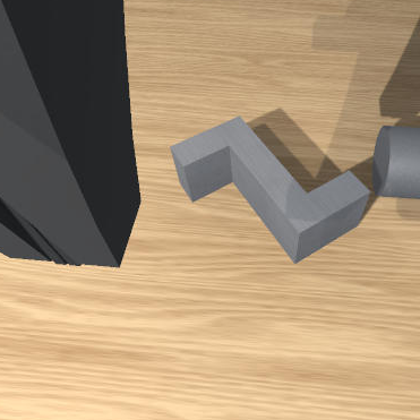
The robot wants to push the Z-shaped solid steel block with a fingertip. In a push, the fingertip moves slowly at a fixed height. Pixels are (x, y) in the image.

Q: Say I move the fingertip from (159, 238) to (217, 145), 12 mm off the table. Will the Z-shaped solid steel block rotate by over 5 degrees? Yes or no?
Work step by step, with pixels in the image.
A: In the image, it goes mostly up.
The center of mass is at (266, 187).
The push's line passes left of the center of mass.
Pushing up, left of the center of mass, turns it clockwise.
Answer: Yes
